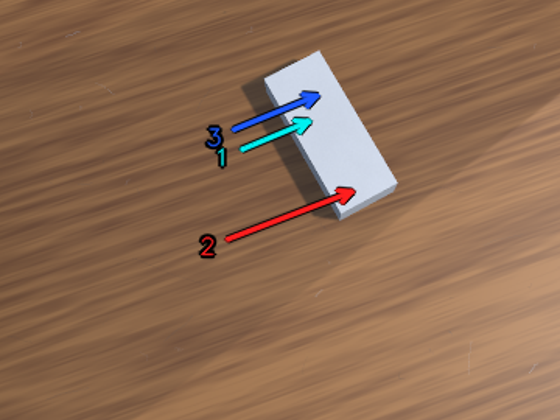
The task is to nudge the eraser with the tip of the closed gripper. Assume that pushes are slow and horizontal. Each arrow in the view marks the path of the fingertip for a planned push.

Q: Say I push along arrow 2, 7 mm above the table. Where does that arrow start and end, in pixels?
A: From (227, 239) to (351, 191)

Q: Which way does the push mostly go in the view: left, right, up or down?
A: right

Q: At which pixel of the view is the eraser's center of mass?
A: (329, 135)

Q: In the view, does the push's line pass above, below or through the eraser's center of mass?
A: Below it

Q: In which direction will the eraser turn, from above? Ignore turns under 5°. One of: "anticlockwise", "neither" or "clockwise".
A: anticlockwise
